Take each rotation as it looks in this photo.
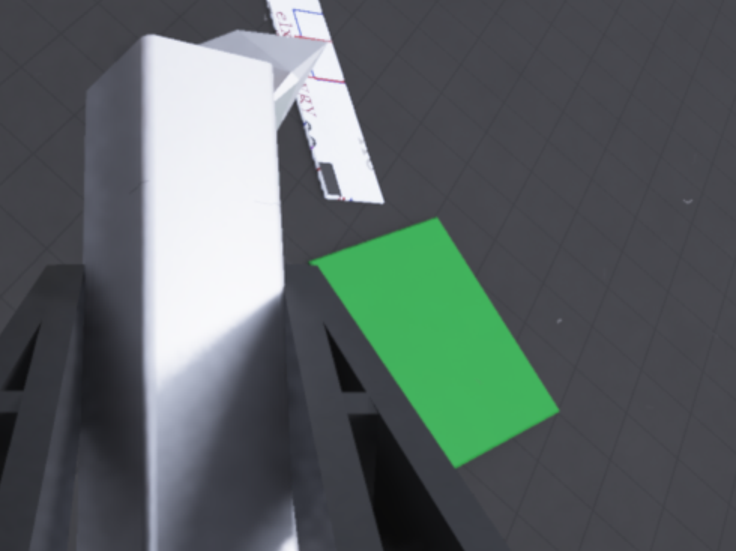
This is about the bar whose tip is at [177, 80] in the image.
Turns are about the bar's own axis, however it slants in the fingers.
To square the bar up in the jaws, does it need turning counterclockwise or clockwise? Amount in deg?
Counterclockwise, 28°
